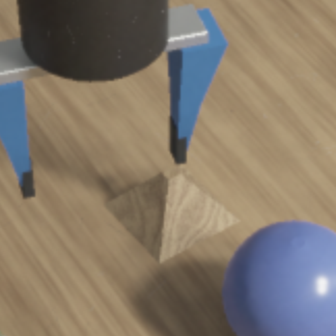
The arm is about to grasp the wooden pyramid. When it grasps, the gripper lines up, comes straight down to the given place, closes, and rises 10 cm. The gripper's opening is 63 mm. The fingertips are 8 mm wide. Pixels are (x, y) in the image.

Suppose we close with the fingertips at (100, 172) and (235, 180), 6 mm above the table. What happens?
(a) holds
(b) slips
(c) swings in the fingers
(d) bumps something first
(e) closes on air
b
